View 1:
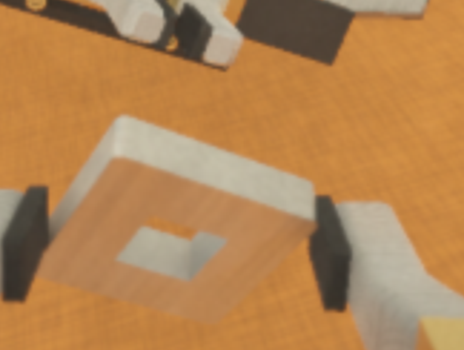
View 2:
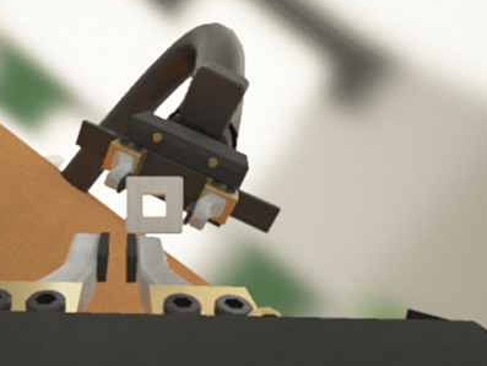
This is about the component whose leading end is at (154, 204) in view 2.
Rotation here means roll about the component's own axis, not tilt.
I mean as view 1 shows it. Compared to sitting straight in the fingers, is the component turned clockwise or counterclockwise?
Clockwise
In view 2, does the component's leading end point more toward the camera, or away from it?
Toward
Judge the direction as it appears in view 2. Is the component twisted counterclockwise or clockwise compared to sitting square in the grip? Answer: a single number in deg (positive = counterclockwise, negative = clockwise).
25.2
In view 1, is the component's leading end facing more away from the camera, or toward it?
Away
